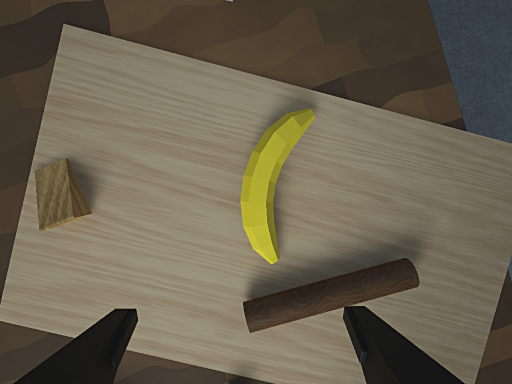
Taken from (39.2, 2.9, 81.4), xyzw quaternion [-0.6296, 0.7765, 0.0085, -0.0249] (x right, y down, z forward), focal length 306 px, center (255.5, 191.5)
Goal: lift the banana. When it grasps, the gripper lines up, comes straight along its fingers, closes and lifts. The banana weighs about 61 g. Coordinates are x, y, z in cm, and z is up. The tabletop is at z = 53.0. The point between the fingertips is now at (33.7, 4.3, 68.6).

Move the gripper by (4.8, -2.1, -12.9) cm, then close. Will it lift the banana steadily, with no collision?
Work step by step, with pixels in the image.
Open fingertips: (205, 185) and (309, 185)
Their height above the table: 2.8 cm
Way in: clear.
Between the pads: nothing. They close 0.1 cm short of it.
Answer: No

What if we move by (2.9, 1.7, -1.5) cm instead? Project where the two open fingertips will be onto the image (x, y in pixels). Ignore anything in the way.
(99, 248) and (285, 247)

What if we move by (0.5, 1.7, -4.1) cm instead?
(131, 278) and (288, 277)
